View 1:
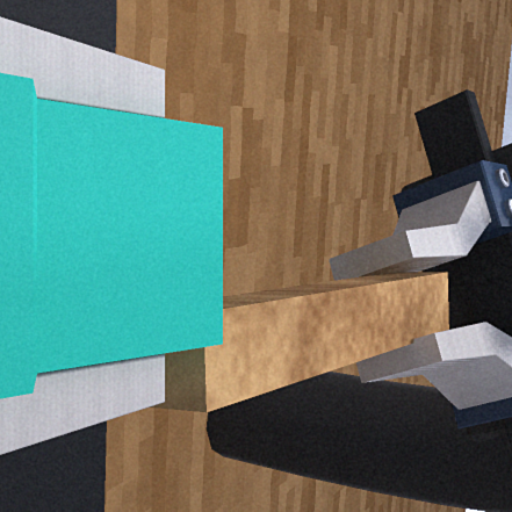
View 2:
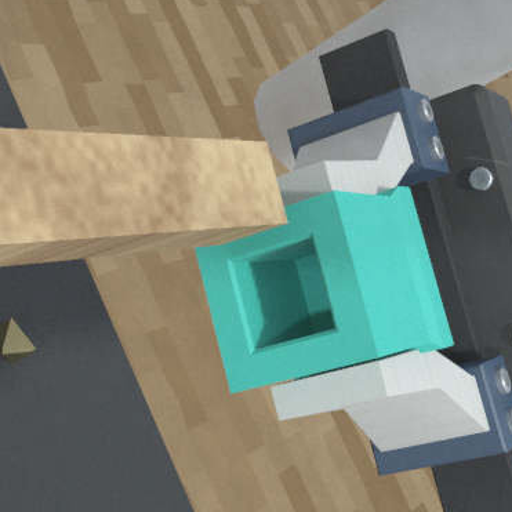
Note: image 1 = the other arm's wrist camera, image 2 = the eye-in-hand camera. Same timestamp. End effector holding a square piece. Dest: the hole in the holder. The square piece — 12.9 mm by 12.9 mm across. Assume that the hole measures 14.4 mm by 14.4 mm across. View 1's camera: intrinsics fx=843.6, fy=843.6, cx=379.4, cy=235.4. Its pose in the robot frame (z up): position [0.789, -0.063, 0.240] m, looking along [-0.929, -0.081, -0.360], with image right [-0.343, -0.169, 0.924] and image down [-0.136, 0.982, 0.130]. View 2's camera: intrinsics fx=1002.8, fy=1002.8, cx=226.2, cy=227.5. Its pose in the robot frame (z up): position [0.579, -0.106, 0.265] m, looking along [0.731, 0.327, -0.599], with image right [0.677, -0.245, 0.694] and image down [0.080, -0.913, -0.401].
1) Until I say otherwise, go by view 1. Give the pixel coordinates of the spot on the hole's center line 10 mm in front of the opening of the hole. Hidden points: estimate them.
(203, 235)
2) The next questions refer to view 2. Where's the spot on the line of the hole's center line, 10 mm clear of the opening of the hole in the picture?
(251, 298)
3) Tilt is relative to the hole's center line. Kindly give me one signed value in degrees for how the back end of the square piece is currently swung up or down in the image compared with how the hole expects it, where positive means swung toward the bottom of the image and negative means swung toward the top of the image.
+3°
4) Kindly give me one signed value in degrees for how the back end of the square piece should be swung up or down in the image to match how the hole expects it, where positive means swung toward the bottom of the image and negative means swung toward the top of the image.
-3°
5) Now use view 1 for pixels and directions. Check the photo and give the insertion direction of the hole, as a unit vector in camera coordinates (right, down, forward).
[-0.54, 0.00, -0.84]
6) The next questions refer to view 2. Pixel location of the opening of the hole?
(280, 294)
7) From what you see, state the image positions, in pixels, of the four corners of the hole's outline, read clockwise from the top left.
(230, 262), (309, 237), (333, 328), (252, 350)
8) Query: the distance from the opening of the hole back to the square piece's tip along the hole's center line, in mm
3
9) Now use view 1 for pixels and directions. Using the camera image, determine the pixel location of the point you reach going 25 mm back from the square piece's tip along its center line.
(271, 335)
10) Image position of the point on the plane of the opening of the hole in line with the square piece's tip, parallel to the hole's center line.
(146, 363)
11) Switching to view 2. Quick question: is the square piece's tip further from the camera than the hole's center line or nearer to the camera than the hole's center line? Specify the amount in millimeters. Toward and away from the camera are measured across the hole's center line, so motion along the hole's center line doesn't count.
5 mm further
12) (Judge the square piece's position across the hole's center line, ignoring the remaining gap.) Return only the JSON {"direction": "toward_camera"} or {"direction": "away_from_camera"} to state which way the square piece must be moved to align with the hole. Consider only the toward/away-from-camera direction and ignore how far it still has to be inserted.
{"direction": "toward_camera"}
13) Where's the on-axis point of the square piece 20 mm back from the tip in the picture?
(163, 196)
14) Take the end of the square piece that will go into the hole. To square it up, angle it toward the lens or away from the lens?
Away from the lens
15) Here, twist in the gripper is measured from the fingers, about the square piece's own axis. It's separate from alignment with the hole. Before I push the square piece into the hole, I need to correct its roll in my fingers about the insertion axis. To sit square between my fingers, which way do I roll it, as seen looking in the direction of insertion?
Clockwise
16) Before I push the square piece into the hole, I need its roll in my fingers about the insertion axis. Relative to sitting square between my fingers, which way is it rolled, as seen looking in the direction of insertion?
Counterclockwise
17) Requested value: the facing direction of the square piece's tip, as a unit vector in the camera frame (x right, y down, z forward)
[0.57, -0.04, 0.82]
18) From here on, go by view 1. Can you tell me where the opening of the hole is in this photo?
(147, 235)
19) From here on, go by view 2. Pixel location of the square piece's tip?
(243, 194)
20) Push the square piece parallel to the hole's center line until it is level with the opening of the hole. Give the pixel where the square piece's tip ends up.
(253, 195)
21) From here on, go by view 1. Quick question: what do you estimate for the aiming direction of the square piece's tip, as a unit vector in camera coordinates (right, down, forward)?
[-0.44, 0.02, -0.90]
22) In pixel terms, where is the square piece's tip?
(165, 360)
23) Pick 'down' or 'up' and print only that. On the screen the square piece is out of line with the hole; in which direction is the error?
down
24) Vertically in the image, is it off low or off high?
Low
